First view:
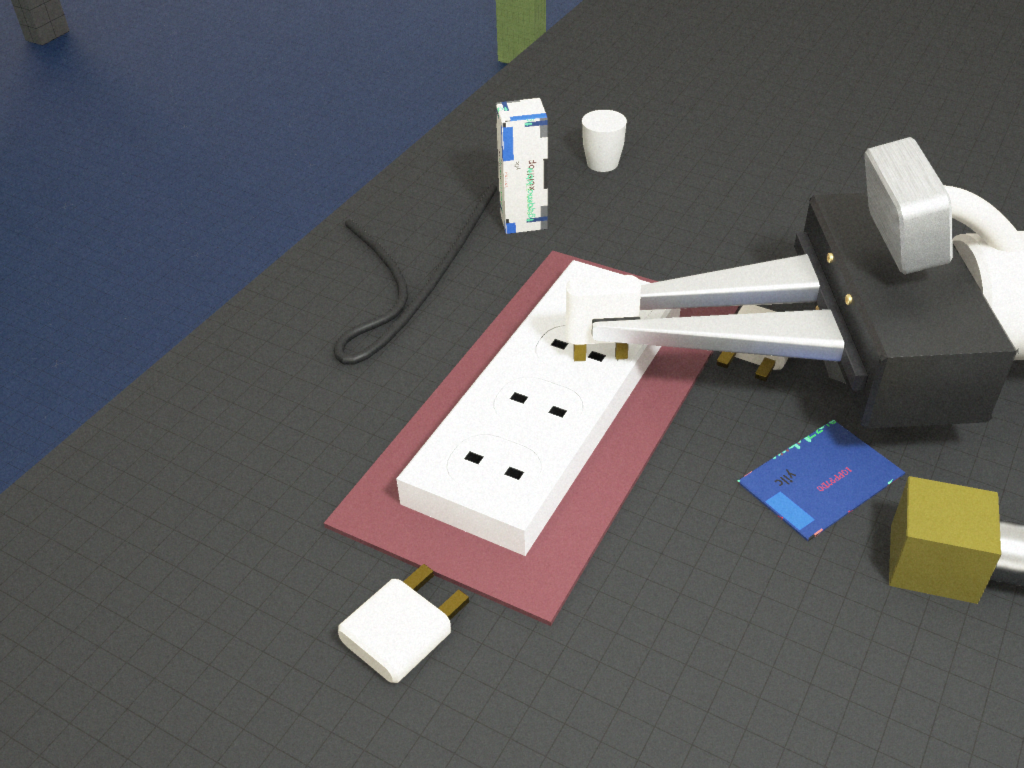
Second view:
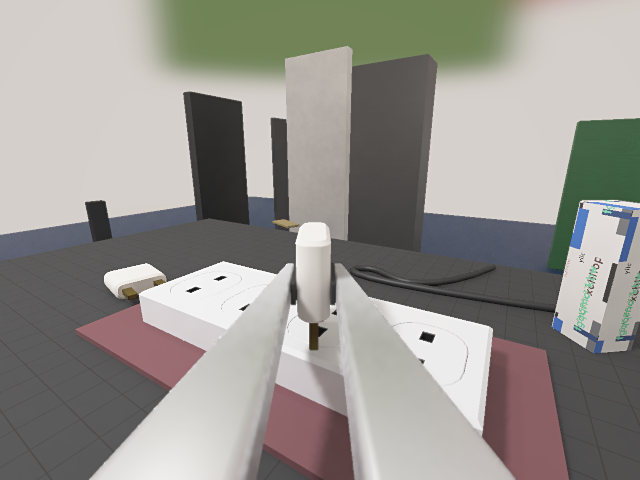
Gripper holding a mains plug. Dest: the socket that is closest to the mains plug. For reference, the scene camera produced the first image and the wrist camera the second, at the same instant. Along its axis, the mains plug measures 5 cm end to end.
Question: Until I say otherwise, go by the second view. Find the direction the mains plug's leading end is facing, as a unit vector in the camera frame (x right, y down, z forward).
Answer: [0.00, 0.96, 0.27]
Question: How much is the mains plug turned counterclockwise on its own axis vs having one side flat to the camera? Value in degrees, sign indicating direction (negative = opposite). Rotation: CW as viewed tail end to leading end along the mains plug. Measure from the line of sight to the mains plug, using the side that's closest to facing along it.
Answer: -1
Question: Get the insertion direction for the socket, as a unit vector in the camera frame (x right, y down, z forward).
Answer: [0.00, 0.96, 0.27]
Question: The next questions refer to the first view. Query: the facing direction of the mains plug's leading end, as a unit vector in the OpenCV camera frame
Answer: [0.03, 0.72, 0.69]
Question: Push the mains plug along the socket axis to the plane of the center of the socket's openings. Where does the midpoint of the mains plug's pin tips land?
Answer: [600, 358]
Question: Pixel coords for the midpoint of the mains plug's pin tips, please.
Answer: [600, 358]
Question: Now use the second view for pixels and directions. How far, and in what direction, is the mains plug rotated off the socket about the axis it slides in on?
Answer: 31 degrees counterclockwise
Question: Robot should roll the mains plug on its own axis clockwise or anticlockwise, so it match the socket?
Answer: clockwise
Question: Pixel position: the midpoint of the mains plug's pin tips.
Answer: [314, 332]
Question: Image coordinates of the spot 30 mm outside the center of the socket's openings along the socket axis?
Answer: [330, 266]
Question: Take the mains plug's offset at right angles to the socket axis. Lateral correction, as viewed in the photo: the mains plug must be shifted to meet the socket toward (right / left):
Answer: Right
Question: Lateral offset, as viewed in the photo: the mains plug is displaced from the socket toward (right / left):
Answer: Left
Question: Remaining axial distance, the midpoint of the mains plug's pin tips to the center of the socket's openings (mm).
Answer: 0.2 mm
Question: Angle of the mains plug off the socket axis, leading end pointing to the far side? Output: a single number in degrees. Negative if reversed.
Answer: 0
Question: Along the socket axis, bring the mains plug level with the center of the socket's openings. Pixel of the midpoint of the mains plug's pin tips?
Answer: [314, 333]
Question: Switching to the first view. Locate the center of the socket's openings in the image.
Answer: [578, 350]
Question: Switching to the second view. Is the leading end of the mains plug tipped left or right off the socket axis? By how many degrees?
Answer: 0°
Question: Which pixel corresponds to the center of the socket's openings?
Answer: [329, 321]
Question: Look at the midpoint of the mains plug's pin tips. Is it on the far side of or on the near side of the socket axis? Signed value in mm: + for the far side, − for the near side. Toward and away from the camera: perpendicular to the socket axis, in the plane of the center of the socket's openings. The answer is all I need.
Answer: -11.2
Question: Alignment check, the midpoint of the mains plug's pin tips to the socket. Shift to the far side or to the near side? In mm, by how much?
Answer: far side, 11.2 mm
